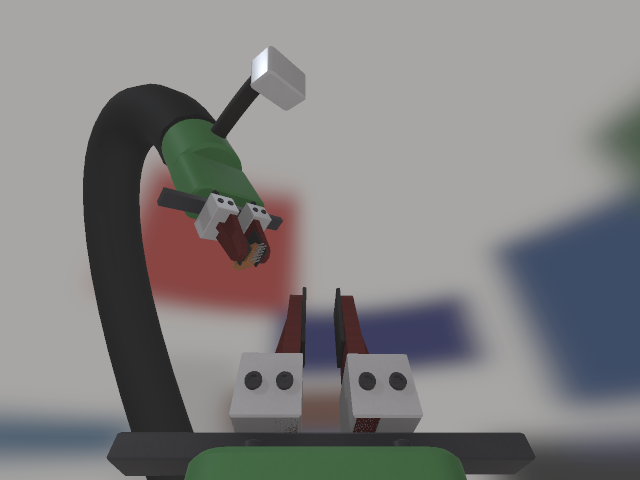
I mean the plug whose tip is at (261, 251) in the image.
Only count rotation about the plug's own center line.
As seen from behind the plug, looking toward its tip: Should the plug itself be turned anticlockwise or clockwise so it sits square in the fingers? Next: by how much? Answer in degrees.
31.2 deg clockwise
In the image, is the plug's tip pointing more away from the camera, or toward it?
toward
